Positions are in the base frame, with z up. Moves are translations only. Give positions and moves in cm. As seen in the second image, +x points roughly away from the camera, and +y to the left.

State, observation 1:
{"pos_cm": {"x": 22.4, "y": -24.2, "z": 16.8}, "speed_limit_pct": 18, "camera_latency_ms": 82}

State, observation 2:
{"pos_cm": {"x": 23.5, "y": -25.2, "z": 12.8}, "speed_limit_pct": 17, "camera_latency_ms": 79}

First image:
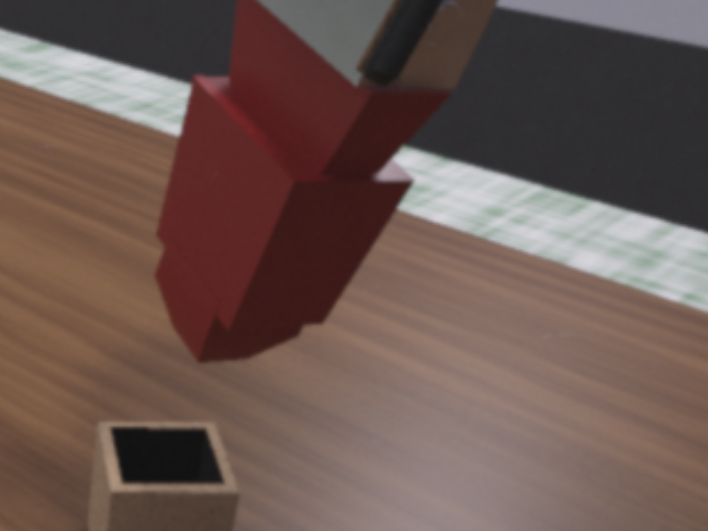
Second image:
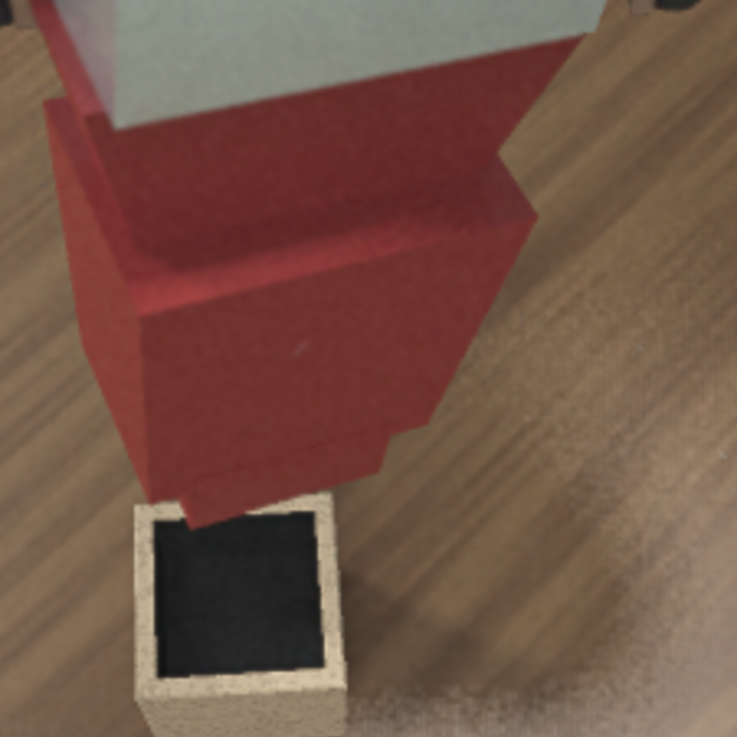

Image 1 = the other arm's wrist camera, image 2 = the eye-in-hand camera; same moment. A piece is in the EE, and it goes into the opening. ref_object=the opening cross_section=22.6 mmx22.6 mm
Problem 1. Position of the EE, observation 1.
{"x": 22.4, "y": -24.2, "z": 16.8}
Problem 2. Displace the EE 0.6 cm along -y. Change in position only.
{"x": 0.0, "y": -0.6, "z": 0.0}
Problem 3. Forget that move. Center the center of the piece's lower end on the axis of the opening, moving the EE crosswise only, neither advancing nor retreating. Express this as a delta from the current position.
{"x": -0.6, "y": 0.2, "z": 0.0}
